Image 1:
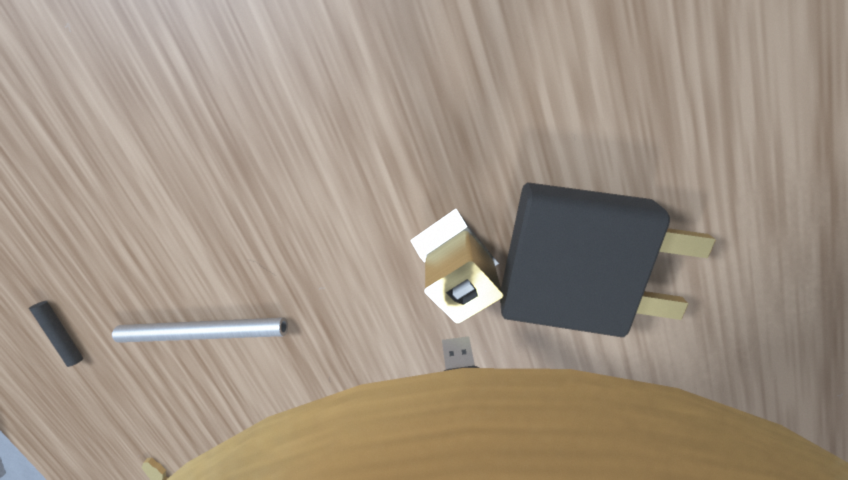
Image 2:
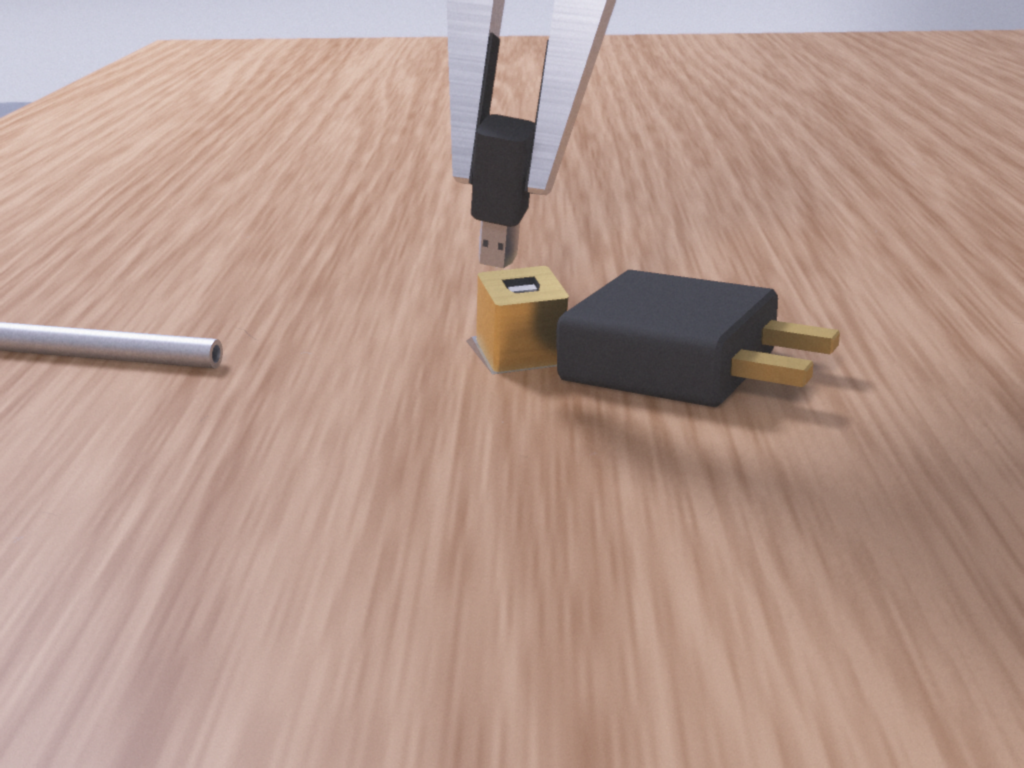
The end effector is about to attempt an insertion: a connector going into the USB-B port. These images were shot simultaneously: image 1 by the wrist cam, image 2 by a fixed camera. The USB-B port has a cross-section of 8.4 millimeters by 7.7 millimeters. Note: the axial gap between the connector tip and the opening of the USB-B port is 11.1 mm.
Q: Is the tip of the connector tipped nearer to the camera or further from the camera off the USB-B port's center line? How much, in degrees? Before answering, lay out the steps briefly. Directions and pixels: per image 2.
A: If it were straight, the connector would be seen about 64° from end-on
It's seen about 59° from end-on
Its tail end leans 64 - 59 = 5° nearer to the camera, so its tip points further from the camera
=> 5 deg further
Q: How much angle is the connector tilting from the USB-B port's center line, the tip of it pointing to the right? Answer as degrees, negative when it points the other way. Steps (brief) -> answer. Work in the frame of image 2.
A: Tip at (496, 259)
30 mm back along its center line: (505, 138)
If it were straight, that would be at (499, 133)
The difference has a component of 6.0 px to the right
At about 4.67 px/mm, that's 6.0 / 4.67 = 1.3 mm
Its tail end leans asin(1.3 / 30) = 2° that way, so its tip points to the left
=> -2
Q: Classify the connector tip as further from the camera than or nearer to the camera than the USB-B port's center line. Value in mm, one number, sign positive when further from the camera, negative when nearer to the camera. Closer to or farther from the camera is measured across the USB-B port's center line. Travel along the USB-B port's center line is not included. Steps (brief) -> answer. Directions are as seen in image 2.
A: Image 2: tip at (496, 259), USB-B port at (522, 285)
Image 1: tip at (456, 345), USB-B port at (463, 293)
Let g be the gap along the axis, d the offset away from image 2's camera, and s the offset to the right in image 2
s ≈ -6.4 mm
In image 2 it looks 5.6 mm out along the axis: 0.89 g + 0.46 d + 0.01 s = 5.6
In image 1 it looks 15.1 mm out along the axis: 0.62 g - 0.76 d - 0.18 s = 15.1
Solving: g = 11.1 mm, d = -9.3 mm
=> -9.3
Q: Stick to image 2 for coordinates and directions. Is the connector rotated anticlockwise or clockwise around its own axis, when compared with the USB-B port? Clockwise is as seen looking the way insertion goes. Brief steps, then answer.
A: Across its tip, its midline runs from (479, 255) to (512, 262)
Matched to the USB-B port, that would run from (479, 260) to (512, 257)
So it's rolled about 32° clockwise
=> clockwise
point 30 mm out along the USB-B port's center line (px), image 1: (473, 370)
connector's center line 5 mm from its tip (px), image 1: (458, 359)
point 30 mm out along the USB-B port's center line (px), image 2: (527, 166)
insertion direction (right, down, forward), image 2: [-0.04, 0.85, 0.53]
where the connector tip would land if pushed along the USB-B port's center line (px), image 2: (494, 302)
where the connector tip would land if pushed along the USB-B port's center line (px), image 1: (454, 320)
